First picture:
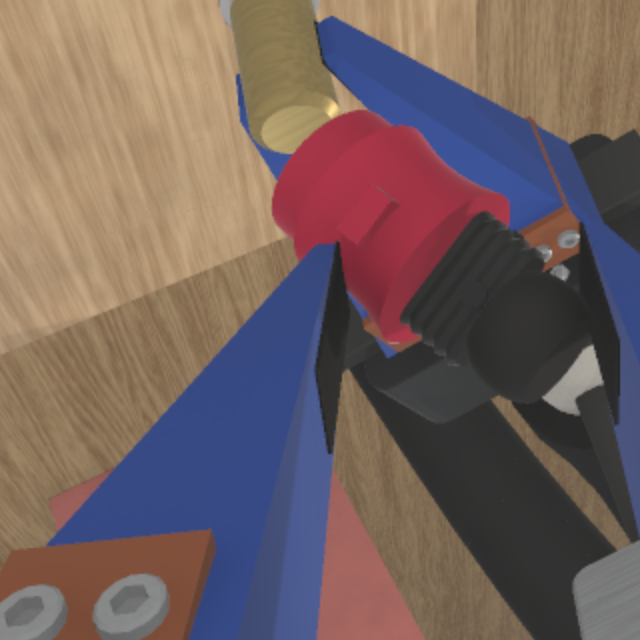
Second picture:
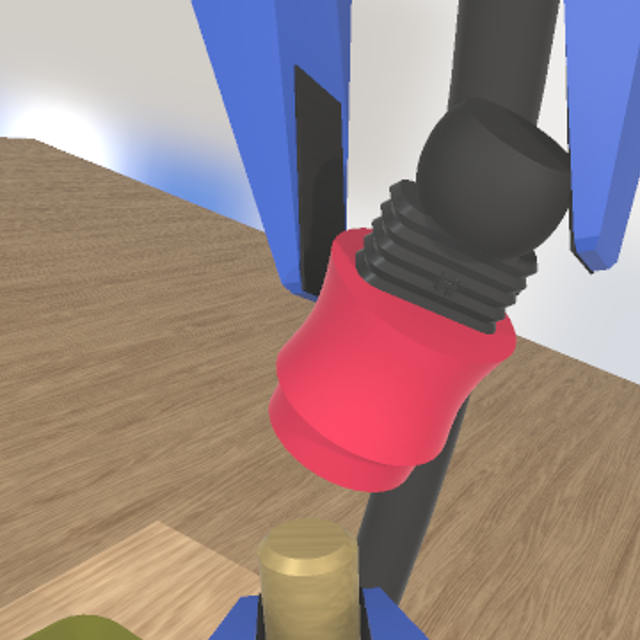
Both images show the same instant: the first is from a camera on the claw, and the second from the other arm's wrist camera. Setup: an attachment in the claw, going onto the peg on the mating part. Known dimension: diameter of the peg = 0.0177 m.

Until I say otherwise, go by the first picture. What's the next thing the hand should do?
Tilt the attachment's back end 31° left, pivoting on its leading end. Shift the attachment 4 mm left and 7 mm farther from the camera. Then guide it straight on.

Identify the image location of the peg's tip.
[297, 130]

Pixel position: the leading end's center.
[331, 172]

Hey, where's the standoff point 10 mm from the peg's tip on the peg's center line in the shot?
[305, 168]

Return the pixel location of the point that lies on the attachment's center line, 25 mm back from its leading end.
[429, 253]

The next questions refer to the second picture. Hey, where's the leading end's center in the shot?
[341, 434]

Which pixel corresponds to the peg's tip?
[306, 537]

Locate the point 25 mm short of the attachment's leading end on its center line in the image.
[412, 316]

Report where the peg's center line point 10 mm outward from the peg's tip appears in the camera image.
[303, 487]

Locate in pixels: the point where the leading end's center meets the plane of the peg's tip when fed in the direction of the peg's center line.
[344, 524]

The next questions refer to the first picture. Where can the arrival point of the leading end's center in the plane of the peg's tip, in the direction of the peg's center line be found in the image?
[314, 102]

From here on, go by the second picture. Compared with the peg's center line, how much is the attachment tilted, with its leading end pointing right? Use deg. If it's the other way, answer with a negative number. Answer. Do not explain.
-26

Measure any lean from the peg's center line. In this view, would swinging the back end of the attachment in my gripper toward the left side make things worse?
No

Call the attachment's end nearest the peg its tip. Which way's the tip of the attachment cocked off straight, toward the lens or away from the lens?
Away

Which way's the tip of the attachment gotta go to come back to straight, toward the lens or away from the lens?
Toward
